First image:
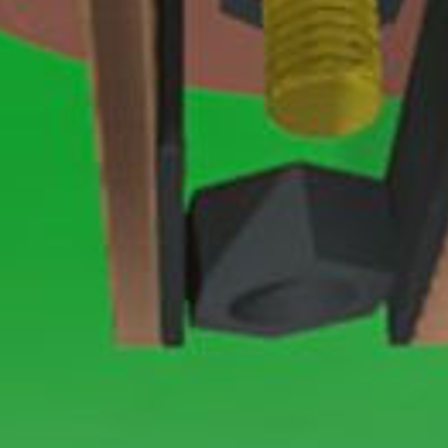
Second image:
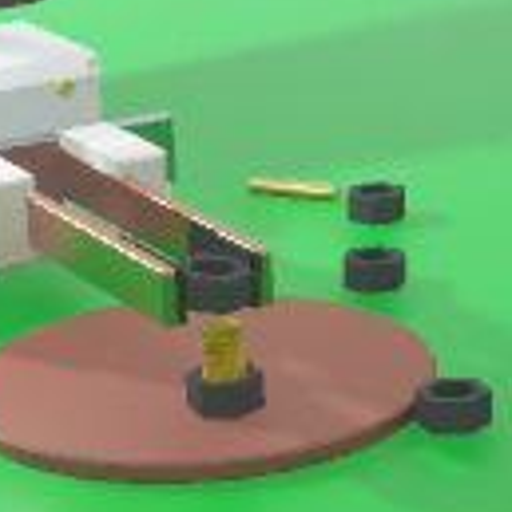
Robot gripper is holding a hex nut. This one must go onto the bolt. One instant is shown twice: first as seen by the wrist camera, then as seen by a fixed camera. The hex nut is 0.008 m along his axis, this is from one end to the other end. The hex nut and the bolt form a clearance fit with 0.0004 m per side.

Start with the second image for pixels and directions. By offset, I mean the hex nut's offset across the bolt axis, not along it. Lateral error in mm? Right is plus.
-2 mm
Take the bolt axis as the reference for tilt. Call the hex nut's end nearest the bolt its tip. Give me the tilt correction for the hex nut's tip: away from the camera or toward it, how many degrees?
Toward the camera, 2°
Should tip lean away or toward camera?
toward
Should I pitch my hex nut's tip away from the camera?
No.
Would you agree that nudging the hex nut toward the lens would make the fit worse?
Yes
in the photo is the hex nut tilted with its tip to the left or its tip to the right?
left
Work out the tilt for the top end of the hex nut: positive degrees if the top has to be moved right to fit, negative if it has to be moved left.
-8°
